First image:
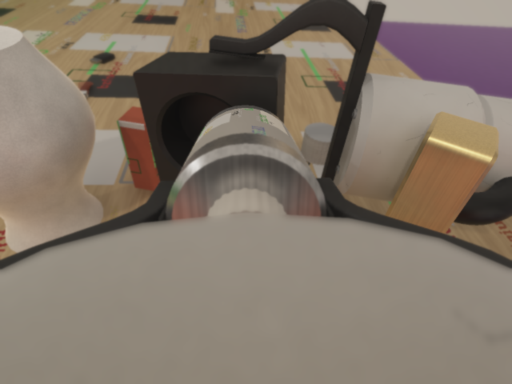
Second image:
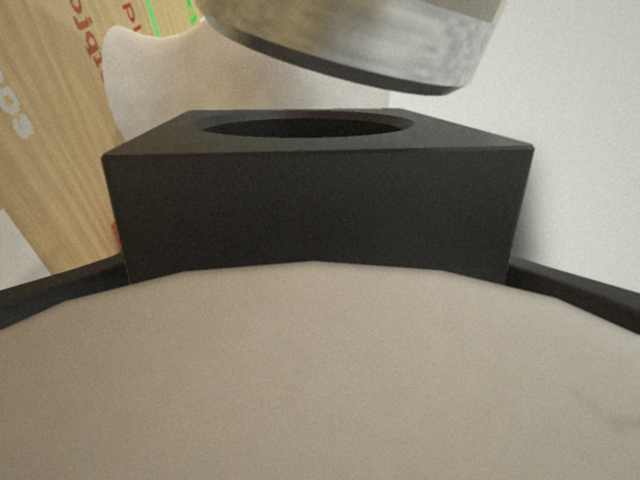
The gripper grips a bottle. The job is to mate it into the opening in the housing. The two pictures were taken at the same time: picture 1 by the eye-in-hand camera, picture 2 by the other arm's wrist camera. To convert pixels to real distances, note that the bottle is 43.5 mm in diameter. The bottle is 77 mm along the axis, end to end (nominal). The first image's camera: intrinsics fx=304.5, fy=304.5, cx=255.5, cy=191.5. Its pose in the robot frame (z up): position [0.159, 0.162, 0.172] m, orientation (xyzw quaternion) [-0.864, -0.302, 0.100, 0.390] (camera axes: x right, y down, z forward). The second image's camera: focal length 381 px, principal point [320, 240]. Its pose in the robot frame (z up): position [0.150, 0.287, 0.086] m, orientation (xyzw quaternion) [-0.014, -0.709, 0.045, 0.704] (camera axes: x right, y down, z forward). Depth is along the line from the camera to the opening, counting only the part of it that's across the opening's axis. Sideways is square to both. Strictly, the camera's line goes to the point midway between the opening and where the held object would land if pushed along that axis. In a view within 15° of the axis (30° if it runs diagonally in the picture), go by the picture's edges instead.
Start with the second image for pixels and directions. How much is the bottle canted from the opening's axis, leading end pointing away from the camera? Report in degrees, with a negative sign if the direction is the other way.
11

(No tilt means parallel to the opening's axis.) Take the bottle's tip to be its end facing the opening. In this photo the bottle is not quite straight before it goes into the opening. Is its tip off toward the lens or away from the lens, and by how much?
Away from the lens, 11°

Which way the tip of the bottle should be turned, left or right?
It should be turned to the right.

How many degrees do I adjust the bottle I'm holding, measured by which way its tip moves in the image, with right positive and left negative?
14°

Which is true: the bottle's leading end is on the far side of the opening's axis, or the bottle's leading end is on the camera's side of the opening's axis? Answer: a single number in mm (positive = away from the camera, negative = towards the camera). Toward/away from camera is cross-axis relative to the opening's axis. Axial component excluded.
-24.4

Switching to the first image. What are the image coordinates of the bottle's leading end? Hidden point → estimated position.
[245, 153]

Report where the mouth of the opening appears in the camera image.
[203, 141]

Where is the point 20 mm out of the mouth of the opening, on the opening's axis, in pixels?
[190, 162]

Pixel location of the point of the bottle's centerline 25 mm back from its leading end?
[246, 172]

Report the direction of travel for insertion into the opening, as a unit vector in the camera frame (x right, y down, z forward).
[0.18, -0.60, 0.78]

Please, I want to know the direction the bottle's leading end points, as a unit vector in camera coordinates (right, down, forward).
[-0.04, -0.41, 0.91]

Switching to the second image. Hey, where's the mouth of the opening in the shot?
[303, 120]

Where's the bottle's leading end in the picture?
[334, 52]

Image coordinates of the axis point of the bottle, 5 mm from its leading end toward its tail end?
[343, 17]

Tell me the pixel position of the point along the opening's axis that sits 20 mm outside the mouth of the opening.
[302, 23]

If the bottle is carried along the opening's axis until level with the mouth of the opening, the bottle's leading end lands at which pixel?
[333, 136]

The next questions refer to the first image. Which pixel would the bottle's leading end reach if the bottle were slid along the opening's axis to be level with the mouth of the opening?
[251, 139]

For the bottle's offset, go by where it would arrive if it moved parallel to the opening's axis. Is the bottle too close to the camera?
Yes.

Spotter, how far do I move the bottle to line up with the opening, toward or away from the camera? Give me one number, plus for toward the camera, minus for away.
-14.9 mm
